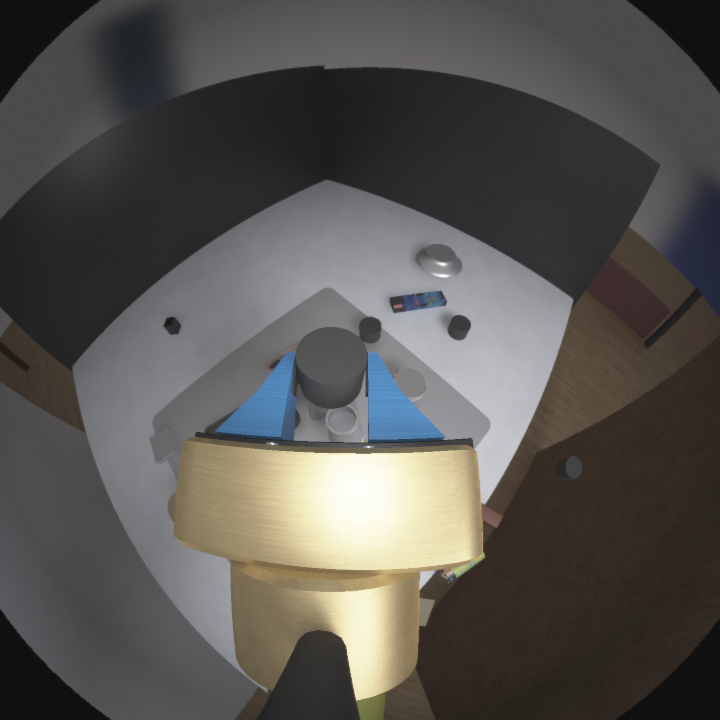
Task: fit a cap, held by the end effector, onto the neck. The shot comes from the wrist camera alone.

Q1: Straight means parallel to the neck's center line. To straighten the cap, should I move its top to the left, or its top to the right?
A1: Top to the left
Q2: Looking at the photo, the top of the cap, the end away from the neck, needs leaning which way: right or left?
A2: left
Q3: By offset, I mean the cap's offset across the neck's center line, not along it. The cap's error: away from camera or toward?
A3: Toward the camera.
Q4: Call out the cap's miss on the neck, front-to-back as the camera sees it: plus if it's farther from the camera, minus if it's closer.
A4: -4.2 mm
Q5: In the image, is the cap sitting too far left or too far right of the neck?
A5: Left
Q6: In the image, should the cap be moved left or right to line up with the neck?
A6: Right
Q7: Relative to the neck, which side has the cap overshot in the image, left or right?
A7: Left
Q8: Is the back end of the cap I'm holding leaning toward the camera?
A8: No.
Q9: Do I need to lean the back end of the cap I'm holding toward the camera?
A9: Yes.
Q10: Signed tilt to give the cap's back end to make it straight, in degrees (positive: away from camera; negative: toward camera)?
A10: -5°
